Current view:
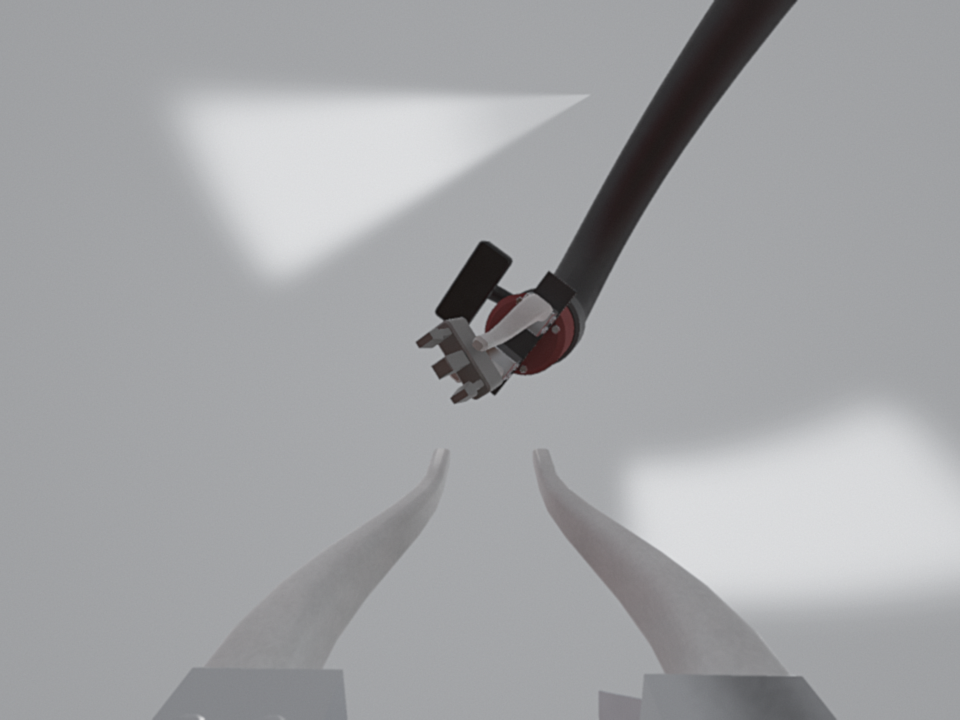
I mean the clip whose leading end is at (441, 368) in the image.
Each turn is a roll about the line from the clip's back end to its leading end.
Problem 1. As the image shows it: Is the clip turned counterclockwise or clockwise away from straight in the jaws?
Clockwise
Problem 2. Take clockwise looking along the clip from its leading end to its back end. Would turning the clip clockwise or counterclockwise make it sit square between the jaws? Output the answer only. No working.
Counterclockwise
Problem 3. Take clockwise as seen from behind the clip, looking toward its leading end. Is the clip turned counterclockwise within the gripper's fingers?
Yes
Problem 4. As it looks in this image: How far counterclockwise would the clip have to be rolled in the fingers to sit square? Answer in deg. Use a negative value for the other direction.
+19.0
